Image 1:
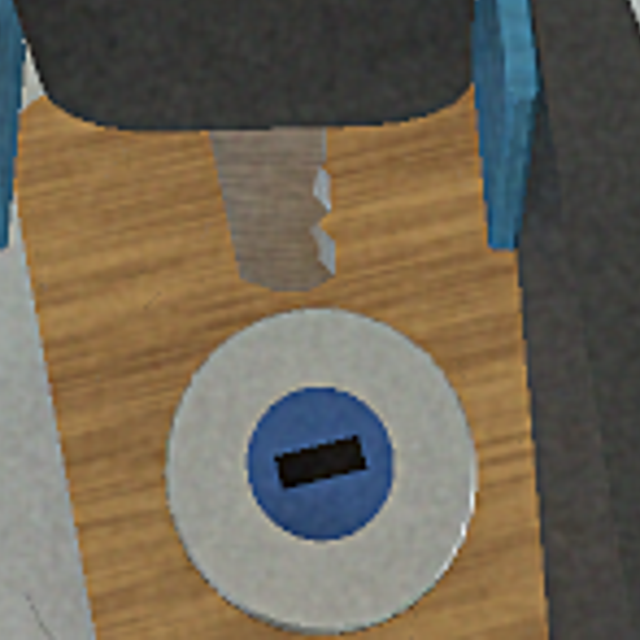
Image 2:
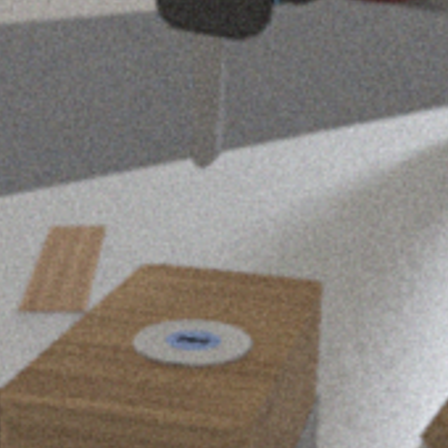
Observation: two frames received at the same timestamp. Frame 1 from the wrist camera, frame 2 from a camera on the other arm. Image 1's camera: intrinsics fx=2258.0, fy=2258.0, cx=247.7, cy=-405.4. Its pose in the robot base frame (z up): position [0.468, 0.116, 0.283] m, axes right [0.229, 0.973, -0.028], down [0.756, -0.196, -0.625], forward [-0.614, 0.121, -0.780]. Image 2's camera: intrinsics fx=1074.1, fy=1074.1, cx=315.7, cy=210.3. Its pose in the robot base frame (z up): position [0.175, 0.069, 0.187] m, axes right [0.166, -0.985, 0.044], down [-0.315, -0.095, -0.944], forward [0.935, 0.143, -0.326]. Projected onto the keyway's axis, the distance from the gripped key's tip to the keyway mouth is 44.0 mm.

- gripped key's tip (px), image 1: (292, 275)
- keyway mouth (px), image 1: (320, 462)
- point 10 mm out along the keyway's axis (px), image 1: (322, 435)
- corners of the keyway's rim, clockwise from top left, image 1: (273, 456), (358, 434), (367, 469), (281, 490)
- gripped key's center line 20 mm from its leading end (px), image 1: (274, 167)
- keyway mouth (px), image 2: (193, 340)
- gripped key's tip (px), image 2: (202, 166)
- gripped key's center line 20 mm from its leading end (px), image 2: (207, 80)
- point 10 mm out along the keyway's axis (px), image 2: (194, 301)
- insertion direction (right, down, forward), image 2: [-0.06, 0.97, 0.24]
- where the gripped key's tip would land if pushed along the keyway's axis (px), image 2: (196, 347)
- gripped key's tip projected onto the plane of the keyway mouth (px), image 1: (288, 421)
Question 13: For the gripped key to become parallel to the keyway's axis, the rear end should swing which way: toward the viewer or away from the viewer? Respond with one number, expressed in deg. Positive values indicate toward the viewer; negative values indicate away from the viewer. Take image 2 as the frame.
-5
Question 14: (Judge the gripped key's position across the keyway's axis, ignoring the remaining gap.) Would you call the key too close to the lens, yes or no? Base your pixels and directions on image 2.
Yes
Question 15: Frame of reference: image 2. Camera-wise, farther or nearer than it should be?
Nearer
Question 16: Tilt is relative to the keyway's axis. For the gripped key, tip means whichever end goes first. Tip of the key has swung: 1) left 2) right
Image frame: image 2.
1
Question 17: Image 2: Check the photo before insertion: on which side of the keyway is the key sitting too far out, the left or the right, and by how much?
The right, 0.8 mm
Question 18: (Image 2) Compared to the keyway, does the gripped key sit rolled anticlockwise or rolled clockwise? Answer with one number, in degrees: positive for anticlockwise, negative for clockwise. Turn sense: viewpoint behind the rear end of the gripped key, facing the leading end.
-13
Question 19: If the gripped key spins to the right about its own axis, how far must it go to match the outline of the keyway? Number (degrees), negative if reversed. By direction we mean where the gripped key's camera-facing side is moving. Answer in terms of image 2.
+13
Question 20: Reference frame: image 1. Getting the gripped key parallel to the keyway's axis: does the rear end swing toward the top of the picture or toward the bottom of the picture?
down
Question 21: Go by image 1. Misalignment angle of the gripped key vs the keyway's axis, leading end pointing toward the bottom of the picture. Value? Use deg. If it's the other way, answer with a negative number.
+4
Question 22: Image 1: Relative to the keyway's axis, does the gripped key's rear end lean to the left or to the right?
left
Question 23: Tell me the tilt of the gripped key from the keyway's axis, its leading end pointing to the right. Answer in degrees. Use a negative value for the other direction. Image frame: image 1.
+4
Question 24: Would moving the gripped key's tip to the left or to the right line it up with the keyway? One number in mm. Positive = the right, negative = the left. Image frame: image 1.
+2.9
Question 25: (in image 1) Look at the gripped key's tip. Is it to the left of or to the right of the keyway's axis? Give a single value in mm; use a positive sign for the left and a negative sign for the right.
+2.9
